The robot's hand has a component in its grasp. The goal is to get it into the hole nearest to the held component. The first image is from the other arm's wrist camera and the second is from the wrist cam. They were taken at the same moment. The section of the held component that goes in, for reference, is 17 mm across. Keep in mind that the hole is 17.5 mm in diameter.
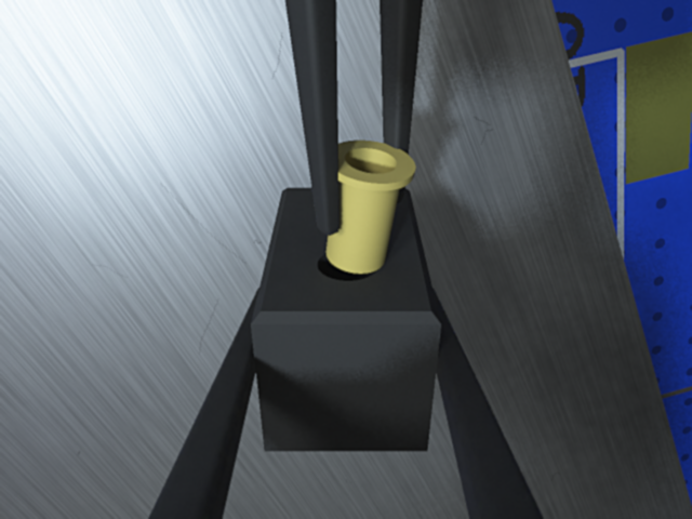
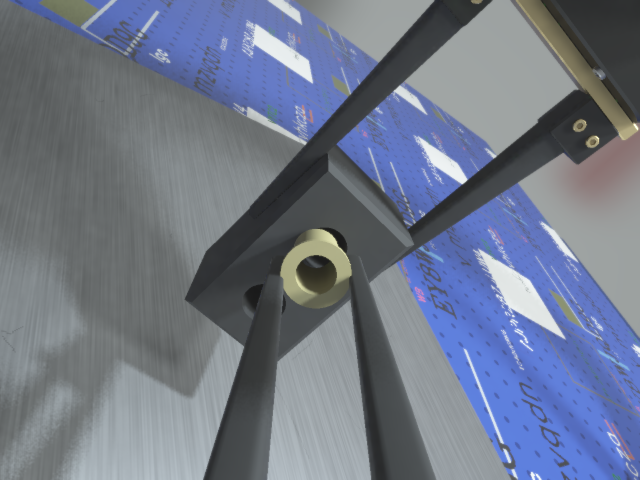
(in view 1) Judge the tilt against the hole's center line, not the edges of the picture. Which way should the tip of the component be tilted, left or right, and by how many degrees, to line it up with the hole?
Right, 7 degrees
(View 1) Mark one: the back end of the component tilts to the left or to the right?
right
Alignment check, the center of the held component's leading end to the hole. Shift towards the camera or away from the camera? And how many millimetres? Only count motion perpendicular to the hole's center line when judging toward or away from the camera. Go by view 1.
Towards, 2.4 mm
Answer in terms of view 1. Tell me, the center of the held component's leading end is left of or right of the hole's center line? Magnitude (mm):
Right, 2.2 mm
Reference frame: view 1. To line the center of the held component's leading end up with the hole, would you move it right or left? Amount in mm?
Left, 2.2 mm
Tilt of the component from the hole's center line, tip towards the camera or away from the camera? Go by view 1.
Away
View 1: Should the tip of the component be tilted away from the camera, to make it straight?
No
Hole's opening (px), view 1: (347, 264)
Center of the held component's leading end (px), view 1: (355, 254)
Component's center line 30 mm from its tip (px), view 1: (370, 160)
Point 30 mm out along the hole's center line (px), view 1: (348, 164)
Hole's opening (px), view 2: (324, 248)
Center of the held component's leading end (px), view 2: (315, 250)
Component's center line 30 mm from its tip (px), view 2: (316, 275)
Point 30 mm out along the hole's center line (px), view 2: (326, 286)
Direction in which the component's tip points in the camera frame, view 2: [-0.01, -0.24, 0.97]
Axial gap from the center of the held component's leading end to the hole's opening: 1.8 mm
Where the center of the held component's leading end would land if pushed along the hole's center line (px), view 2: (315, 248)
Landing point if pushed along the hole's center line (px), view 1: (355, 260)
